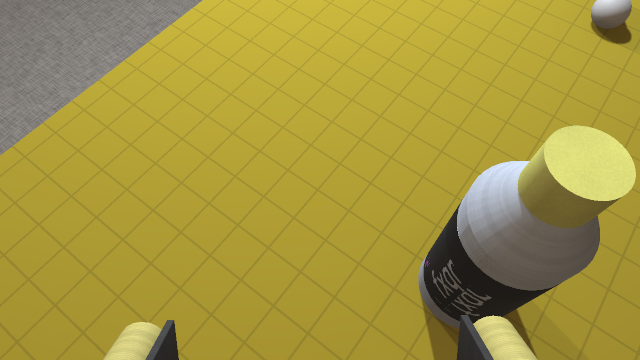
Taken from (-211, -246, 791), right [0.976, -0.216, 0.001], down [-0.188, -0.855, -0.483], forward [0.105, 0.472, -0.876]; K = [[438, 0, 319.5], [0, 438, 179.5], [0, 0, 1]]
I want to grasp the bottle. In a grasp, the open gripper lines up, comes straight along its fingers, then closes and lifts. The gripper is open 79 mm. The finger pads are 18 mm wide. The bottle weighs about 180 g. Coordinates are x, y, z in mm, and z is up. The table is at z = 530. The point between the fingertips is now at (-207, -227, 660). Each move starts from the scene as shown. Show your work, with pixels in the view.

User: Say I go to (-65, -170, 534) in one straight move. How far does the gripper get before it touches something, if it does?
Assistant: Path of the gripper's tip: (318, 344) to (520, 229)
Height above the table: 130 mm to 4 mm
After 52 mm, a finger hits the bottle at (547, 274).
Answer: About 52 mm

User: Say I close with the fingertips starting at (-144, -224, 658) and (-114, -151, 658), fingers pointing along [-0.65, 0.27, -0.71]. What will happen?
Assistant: Open fingertips: (518, 287) and (510, 89)
Their height above the table: 128 mm
Way in: clear.
The fingers overlap it by 29 mm from their tips.
Width at the pads: 27 mm
Once gripped, the pads press on it head-on.
Weight: about 180 g
Center of mass: (497, 250)
The pads can hold that.
Answer: It's held firmly, and lifts cleanly.

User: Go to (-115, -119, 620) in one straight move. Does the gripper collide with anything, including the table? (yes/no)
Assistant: Path of the gripper's tip: (318, 344) to (452, 91)
Height above the table: 130 mm to 90 mm
After 48 mm, a finger hits the bottle at (534, 210).
Answer: yes

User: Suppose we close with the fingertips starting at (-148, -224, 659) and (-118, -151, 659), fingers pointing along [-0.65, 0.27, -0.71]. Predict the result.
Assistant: Open fingertips: (507, 289) and (501, 90)
Their height above the table: 129 mm
Way in: clear.
The fingers overlap it by 27 mm from their tips.
Width at the pads: 27 mm
Once gripped, the pads press on it head-on.
Weight: about 180 g
Center of mass: (497, 250)
The pads can hold that.
Answer: It's held firmly, and lifts cleanly.

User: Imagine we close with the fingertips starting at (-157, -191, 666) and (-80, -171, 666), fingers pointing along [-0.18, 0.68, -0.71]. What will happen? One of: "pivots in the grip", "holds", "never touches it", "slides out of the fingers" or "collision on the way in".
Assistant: Open fingertips: (447, 188) and (628, 101)
Their height above the table: 136 mm
Way in: clear.
The fingers overlap it by 17 mm from their tips.
Width at the pads: 27 mm
Once gripped, the pads press on it head-on.
Weight: about 180 g
Center of mass: (497, 250)
The pads can hold that.
Answer: holds
